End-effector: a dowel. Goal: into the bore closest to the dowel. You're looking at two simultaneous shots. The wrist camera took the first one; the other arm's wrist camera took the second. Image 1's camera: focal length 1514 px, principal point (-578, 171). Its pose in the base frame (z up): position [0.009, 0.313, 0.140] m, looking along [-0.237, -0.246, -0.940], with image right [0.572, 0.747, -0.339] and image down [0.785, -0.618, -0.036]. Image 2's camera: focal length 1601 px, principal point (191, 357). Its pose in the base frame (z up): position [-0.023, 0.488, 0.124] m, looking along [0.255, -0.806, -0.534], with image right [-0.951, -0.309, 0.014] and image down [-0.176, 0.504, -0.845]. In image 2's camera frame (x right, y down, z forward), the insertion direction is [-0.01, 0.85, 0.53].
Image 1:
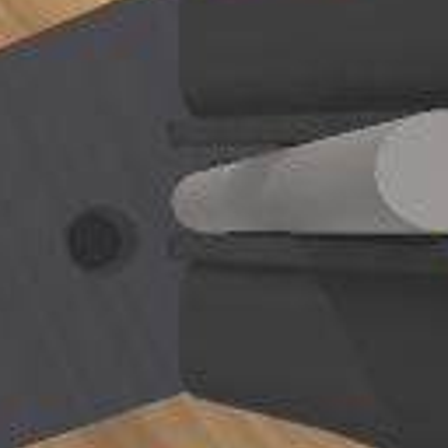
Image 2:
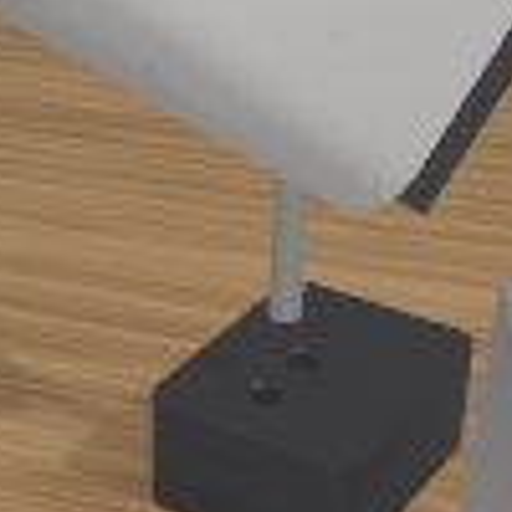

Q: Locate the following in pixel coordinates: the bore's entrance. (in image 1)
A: (228, 194)
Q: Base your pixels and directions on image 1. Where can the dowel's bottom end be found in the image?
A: (205, 201)
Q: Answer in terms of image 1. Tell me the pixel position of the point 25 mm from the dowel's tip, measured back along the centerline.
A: (276, 192)
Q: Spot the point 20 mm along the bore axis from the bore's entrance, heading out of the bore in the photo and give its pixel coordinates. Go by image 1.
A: (281, 186)
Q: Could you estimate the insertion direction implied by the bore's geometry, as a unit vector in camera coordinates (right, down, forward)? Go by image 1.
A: [0.34, 0.04, 0.94]
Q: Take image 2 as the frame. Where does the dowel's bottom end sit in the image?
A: (284, 313)
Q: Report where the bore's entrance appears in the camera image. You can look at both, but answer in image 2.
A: (266, 393)
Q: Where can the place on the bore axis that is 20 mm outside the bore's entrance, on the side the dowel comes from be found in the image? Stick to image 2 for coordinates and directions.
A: (273, 249)
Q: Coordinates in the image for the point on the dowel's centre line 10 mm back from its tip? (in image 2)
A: (288, 240)
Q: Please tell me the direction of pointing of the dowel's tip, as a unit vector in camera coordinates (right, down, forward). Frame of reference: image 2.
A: [-0.01, 0.84, 0.54]
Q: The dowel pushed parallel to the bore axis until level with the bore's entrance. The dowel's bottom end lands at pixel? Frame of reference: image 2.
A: (281, 384)
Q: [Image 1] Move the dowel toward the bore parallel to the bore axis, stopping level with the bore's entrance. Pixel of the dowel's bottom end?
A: (185, 204)
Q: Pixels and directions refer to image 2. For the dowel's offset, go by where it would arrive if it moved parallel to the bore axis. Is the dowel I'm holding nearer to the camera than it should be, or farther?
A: It's farther than it should be.
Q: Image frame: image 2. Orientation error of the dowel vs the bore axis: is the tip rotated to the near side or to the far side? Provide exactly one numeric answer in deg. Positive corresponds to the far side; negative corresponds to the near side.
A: 0
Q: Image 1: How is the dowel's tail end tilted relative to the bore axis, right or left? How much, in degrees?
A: 0 degrees
